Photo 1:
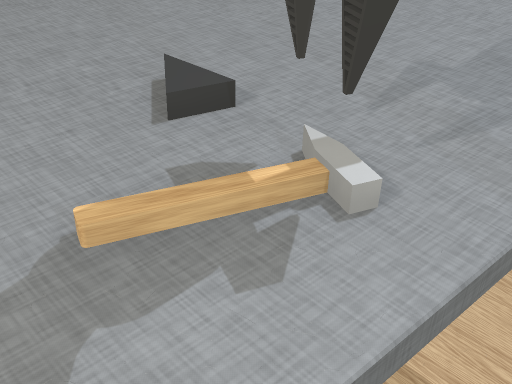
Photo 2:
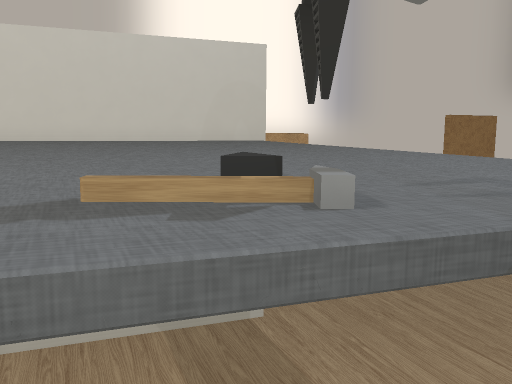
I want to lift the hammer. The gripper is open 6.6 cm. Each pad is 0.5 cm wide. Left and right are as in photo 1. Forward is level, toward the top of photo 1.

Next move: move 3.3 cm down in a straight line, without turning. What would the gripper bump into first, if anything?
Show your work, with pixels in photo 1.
Path of the gripper's tip: [322, 74] to [318, 116]
Height above the table: 7.9 cm to 4.5 cm
Nothing is in the way.
Answer: Nothing
